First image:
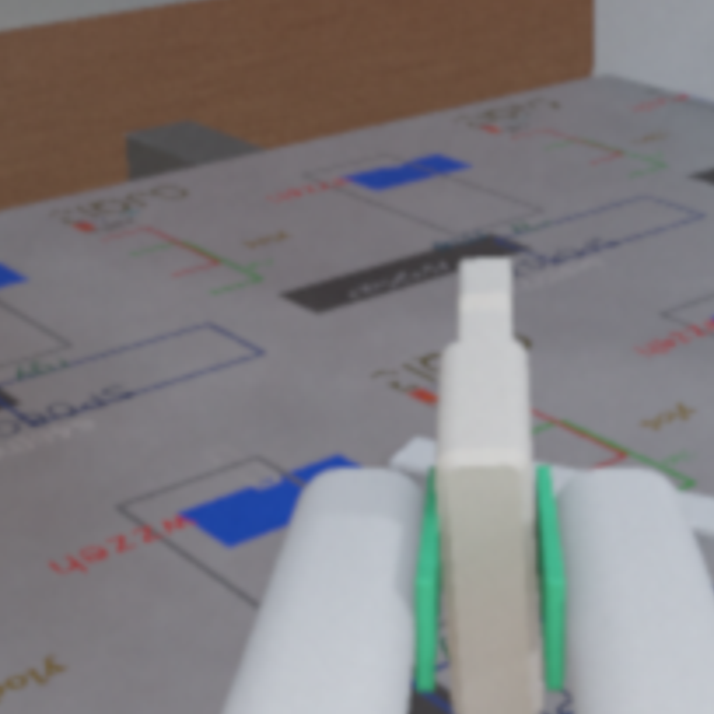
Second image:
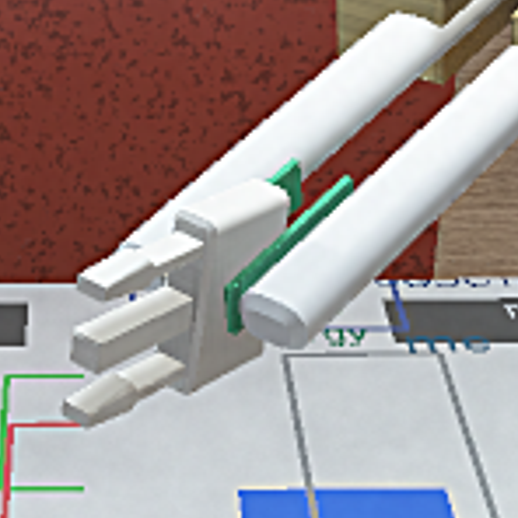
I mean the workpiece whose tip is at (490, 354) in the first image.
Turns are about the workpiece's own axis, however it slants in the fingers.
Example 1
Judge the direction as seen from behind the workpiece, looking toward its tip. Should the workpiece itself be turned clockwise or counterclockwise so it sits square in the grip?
clockwise
